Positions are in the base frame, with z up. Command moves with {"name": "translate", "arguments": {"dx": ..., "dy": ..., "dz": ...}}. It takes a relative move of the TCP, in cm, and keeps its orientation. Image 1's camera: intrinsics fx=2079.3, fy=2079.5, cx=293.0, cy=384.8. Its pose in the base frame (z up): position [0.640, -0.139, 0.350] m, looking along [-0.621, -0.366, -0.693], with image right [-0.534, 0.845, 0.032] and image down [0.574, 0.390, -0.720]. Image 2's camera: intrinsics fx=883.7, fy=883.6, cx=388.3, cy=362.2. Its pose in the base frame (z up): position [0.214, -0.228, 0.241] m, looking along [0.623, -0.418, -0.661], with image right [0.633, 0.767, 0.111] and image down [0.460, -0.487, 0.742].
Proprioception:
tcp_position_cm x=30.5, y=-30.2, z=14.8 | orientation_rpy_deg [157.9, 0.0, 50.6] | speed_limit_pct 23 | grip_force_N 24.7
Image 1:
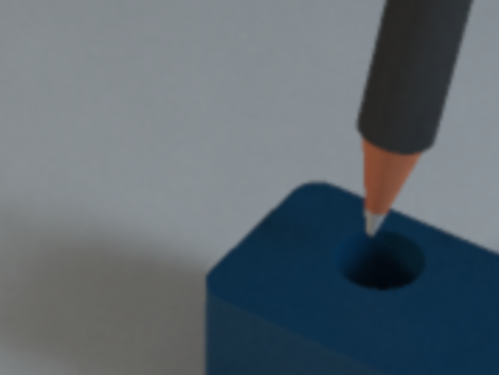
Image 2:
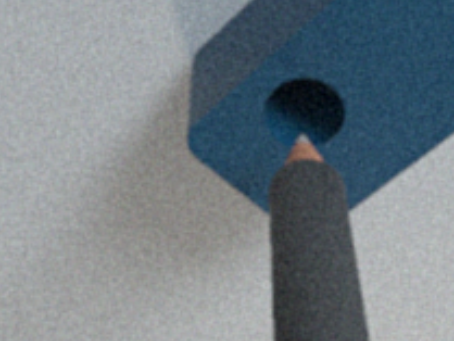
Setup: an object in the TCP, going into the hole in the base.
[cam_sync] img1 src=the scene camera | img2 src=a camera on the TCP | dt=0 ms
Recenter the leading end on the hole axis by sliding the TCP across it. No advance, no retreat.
{"name": "translate", "arguments": {"dx": -0.1, "dy": 0.2, "dz": 0.0}}

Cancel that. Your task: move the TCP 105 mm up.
{"name": "translate", "arguments": {"dx": 0.0, "dy": 0.0, "dz": 10.5}}
